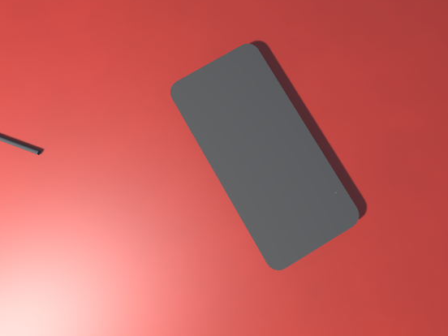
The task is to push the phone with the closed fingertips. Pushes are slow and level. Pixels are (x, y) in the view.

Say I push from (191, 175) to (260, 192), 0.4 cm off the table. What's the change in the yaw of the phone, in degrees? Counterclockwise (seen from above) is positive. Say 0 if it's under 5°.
20
